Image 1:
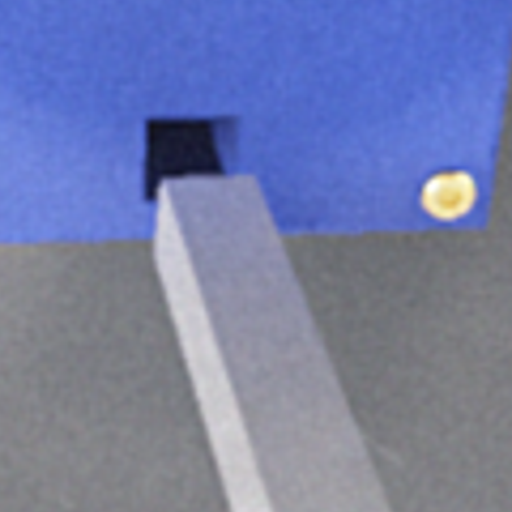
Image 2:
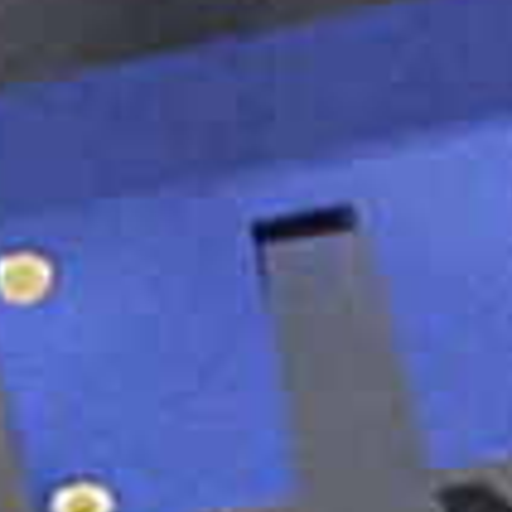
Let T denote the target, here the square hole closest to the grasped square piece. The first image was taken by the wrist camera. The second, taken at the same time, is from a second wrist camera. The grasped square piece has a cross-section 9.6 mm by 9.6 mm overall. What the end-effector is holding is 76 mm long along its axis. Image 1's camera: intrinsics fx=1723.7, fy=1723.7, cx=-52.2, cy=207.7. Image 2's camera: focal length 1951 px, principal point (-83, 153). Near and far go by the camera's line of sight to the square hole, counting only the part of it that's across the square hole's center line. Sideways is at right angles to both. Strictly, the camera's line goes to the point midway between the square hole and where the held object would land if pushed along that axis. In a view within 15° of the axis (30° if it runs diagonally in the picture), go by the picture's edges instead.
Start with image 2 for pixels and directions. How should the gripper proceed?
Tilt the grasped square piece's back end 3° right and 7° away from the camera, pivoting on its tip. Shift the grasped square piece 2 mm away from the camera. Then push it straight in.

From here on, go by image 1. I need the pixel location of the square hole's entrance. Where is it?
(190, 159)

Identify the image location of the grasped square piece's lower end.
(203, 215)

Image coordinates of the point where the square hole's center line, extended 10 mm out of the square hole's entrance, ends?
(205, 203)

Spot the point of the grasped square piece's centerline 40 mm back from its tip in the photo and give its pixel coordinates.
(300, 488)

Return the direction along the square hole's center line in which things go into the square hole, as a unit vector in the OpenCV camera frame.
[-0.03, -0.48, 0.88]

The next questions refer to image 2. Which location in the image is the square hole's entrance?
(310, 257)

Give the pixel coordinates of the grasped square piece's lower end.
(320, 284)

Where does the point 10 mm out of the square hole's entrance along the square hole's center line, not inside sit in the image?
(325, 304)

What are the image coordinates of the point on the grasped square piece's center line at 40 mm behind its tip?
(359, 475)

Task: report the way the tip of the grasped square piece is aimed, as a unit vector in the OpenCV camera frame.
[0.12, -0.30, 0.95]

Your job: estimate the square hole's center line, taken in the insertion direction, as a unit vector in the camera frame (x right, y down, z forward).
[0.04, -0.40, 0.92]

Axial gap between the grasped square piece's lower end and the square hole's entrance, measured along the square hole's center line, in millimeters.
9 mm

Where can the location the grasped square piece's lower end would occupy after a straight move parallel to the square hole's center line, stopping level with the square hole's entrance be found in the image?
(306, 241)

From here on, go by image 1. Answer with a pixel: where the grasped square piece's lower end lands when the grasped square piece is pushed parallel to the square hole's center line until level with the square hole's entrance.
(190, 174)

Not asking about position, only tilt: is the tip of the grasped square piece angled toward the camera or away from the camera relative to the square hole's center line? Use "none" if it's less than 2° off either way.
Toward
